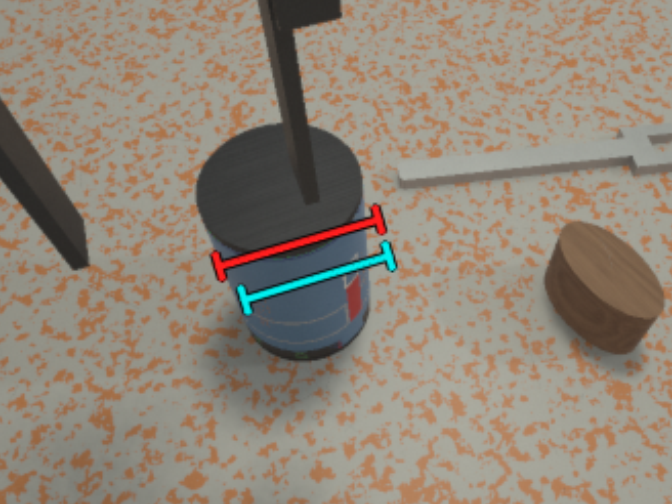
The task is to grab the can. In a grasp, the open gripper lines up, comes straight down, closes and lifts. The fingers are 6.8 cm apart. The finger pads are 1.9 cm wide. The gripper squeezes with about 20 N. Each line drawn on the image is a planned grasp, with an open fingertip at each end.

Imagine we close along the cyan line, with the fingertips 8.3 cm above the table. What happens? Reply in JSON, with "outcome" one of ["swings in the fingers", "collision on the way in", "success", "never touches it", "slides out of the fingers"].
{"outcome": "slides out of the fingers"}
